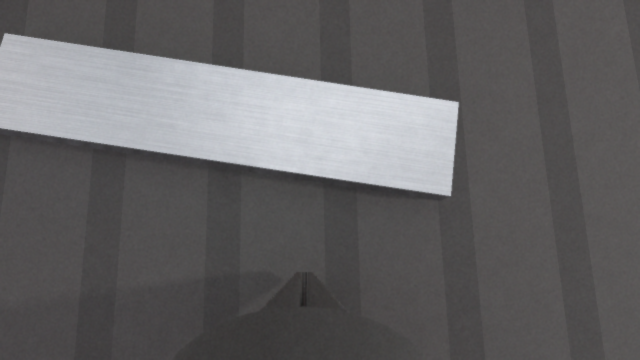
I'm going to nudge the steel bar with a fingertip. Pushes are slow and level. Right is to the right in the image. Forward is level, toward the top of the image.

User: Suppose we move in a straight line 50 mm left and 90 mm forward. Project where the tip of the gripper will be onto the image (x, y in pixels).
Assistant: (189, 59)

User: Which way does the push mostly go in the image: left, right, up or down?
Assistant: up

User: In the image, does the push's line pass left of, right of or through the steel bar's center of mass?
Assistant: Through it

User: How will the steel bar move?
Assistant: It slides along with almost no turn.

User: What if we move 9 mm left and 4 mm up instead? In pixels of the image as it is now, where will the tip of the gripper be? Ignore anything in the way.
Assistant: (281, 276)
